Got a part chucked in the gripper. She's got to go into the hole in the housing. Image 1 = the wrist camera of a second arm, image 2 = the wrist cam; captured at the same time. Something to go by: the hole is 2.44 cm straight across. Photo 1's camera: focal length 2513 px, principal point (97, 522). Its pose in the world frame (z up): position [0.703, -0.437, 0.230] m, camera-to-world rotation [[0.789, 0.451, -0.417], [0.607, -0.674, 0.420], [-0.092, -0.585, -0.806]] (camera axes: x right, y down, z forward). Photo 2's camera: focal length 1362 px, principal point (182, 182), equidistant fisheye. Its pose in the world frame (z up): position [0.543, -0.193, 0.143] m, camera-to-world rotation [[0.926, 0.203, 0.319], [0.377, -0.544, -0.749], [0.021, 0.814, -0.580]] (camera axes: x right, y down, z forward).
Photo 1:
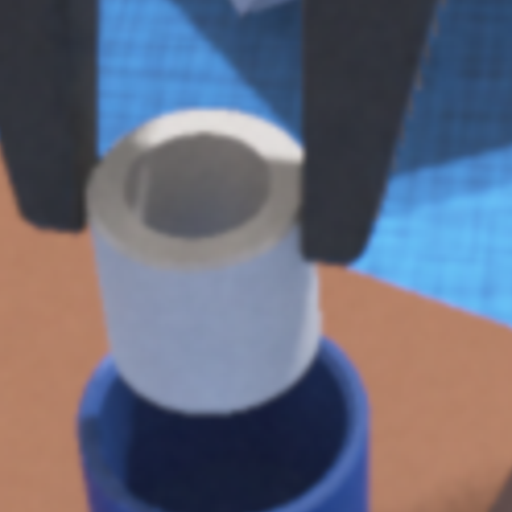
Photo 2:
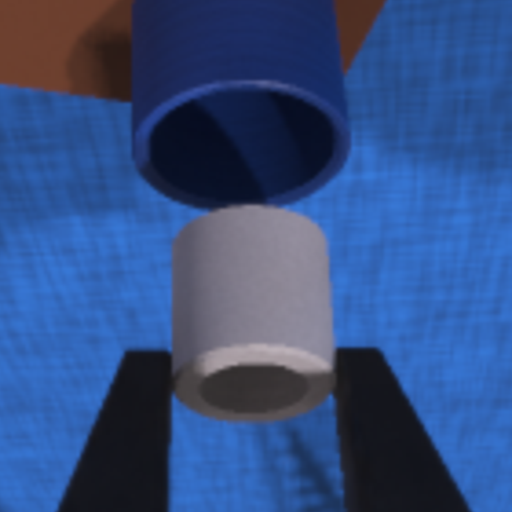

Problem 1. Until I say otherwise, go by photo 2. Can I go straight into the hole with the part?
Yes. It's lined up and straight, so guide it straight in.
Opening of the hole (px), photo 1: (221, 415)
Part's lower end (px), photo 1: (214, 331)
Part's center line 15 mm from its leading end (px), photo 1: (201, 219)
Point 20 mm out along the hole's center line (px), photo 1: (210, 279)
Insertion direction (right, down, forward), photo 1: [0.09, 0.58, 0.81]
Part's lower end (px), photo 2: (249, 250)
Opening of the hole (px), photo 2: (242, 152)
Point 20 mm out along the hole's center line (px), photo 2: (249, 285)
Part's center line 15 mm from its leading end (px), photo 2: (252, 356)
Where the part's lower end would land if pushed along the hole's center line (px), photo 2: (244, 158)
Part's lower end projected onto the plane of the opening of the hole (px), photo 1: (222, 425)
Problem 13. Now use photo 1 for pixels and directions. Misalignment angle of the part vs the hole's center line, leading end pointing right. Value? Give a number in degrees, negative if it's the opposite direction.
1
